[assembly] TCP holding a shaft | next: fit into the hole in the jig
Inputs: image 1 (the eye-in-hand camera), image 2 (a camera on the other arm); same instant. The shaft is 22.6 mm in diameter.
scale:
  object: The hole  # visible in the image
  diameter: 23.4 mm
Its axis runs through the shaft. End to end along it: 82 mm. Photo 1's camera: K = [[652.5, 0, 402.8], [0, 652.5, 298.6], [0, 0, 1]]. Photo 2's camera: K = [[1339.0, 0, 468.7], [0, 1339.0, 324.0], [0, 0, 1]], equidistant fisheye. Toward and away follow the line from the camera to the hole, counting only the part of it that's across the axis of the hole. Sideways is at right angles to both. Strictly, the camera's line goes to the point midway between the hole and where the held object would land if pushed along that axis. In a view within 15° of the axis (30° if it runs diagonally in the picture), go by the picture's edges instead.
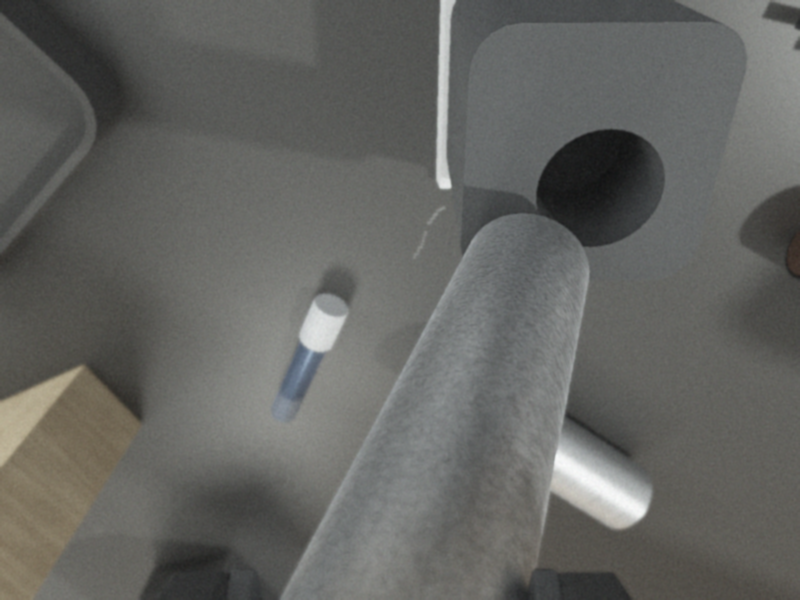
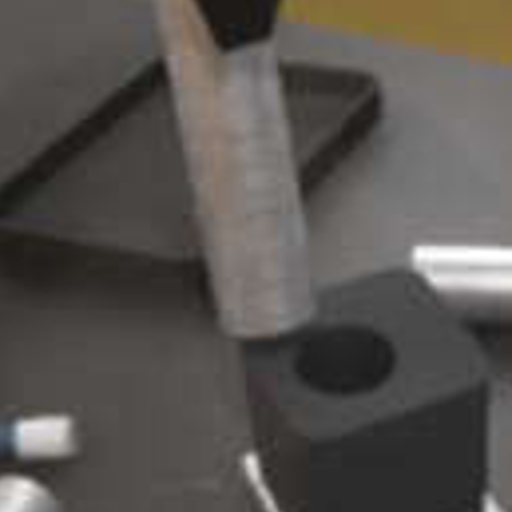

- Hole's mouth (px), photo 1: (599, 191)
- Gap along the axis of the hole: 0.0076 m
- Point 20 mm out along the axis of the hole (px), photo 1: (632, 243)
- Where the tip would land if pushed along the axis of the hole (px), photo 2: (272, 339)
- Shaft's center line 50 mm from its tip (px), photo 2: (229, 101)
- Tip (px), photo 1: (525, 270)
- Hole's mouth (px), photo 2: (345, 359)

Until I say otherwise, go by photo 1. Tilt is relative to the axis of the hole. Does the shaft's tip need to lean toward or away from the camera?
It needs to lean toward the camera.

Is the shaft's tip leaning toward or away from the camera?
It's leaning away from the camera.
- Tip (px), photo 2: (269, 314)
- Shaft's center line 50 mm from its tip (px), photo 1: (458, 461)
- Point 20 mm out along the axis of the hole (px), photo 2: (340, 291)

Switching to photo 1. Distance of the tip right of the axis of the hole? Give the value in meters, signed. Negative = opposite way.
-0.0178

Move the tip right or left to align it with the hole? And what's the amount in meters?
Right, 0.0178 m
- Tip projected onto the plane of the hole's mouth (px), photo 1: (519, 250)
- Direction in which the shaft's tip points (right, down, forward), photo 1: [0.32, -0.50, 0.80]

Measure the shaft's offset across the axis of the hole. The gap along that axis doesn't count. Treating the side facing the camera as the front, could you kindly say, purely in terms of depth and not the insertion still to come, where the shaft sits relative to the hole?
Behind it

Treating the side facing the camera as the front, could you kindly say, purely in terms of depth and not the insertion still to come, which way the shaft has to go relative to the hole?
Toward the front
